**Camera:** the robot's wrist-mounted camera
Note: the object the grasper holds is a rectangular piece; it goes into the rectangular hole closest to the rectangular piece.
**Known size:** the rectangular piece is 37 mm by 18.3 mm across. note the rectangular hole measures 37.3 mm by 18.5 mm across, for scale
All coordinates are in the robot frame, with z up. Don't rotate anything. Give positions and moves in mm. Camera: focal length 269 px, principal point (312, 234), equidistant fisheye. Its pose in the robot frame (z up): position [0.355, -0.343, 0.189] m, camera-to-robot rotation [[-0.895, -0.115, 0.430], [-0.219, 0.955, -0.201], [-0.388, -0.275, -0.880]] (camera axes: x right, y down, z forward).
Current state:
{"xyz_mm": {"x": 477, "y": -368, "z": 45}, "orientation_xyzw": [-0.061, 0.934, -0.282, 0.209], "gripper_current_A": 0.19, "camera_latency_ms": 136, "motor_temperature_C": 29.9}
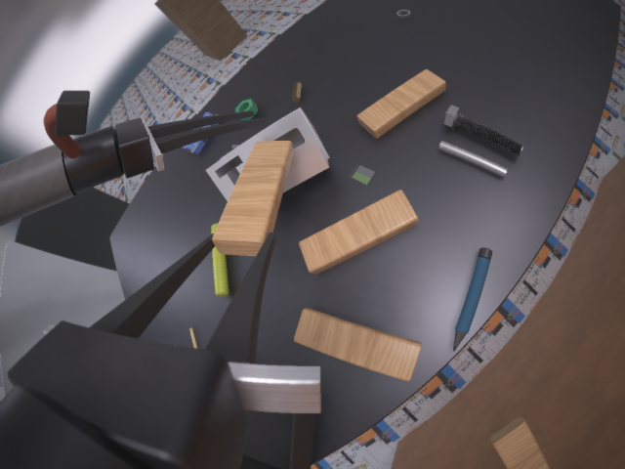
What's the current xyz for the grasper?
{"x": 477, "y": -368, "z": 45}
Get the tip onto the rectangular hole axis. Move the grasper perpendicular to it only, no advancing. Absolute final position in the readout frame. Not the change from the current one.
{"x": 468, "y": -372, "z": 43}
